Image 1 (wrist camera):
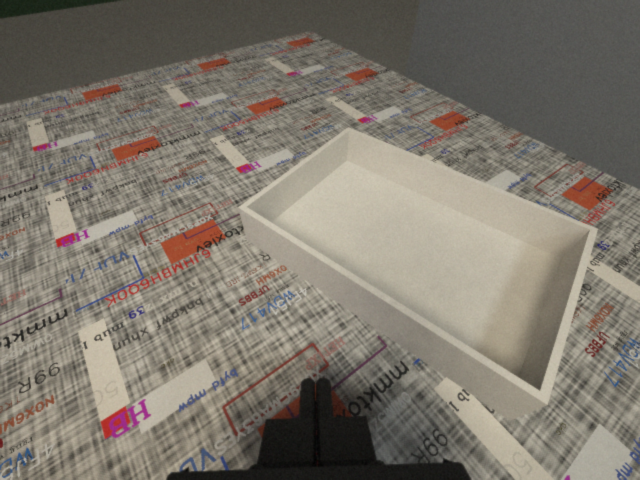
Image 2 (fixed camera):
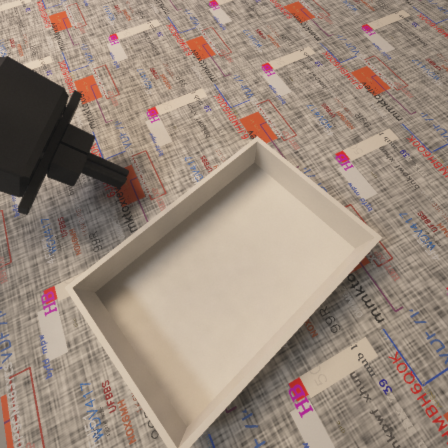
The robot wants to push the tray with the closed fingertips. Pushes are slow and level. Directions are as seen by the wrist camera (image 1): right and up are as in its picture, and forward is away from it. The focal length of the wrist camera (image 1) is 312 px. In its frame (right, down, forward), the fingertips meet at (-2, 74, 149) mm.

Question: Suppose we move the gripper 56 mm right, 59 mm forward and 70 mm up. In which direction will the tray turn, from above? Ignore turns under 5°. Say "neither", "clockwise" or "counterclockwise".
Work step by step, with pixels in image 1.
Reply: The push goes from (315, 395) to (401, 246).
In image 1, it goes mostly up.
The center of mass is at (405, 241). Projected to the push's height, it's at (408, 231).
The push's line passes through the center of mass.
Pushing up, through the center of mass, slides it with almost no turn.
Answer: neither
